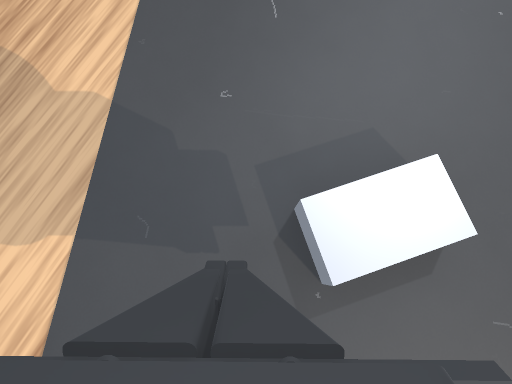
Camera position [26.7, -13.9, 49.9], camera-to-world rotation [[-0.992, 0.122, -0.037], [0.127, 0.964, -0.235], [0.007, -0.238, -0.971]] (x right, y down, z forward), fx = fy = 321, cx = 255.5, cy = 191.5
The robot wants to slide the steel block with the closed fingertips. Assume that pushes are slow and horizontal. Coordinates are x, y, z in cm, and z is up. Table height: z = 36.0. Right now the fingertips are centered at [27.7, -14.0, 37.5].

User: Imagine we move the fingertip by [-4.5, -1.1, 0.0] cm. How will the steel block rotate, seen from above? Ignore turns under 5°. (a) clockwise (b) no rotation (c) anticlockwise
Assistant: b
